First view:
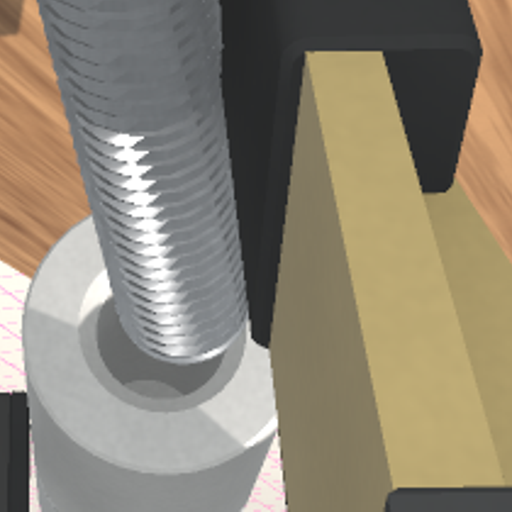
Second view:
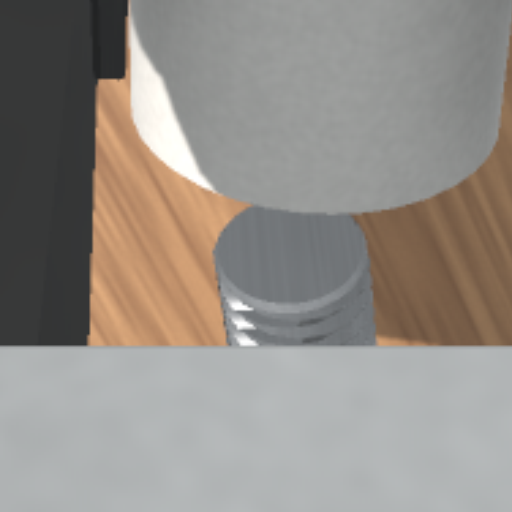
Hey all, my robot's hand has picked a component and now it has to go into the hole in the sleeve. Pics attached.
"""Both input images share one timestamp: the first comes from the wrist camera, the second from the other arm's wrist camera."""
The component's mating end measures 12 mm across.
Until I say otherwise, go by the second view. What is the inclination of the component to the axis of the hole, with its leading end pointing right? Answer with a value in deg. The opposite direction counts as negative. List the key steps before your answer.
Leading end at (289, 247)
10 mm back along its center line: (300, 335)
If it were straight, that would be at (285, 350)
The difference has a component of 14.7 px right
At about 12.77 px/mm, that's 14.7 / 12.77 = 1.2 mm
Its tail end leans asin(1.2 / 10) = 7° that way, so its leading end points left
Answer: -7
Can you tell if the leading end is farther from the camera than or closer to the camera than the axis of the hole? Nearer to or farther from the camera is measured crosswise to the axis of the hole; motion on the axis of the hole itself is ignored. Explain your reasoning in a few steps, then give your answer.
The second view: leading end at (289, 247), hole at (312, 107)
The first view: leading end at (184, 303), hole at (162, 327)
Let g be the gap along the axis, d the offset away from the second view's camera, and s the offset to the right in the second view
s ≈ -1.2 mm
In the second view it looks 10.6 mm out along the axis: 0.84 g - 0.54 d = 10.6
In the first view it looks 2.3 mm out along the axis: 0.31 g + 0.91 d - 0.28 s = 2.3
Solving: g = 11.5 mm, d = -1.8 mm
Answer: Closer
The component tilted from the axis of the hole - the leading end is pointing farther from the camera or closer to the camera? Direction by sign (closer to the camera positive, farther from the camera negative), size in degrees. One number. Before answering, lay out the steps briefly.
Leading end at (289, 247)
10 mm back along its center line: (300, 335)
If it were straight, that would be at (285, 350)
The difference has a component of 14.2 px farther from the camera
At about 8.66 px/mm, that's 14.2 / 8.66 = 1.6 mm
Its tail end leans asin(1.6 / 10) = 9° that way, so its leading end points closer to the camera
Answer: 9
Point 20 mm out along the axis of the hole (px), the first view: (173, 252)
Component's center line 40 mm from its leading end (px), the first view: (134, 30)
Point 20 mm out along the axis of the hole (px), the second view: (301, 322)
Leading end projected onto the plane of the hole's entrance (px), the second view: (295, 119)
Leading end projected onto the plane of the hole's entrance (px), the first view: (177, 343)
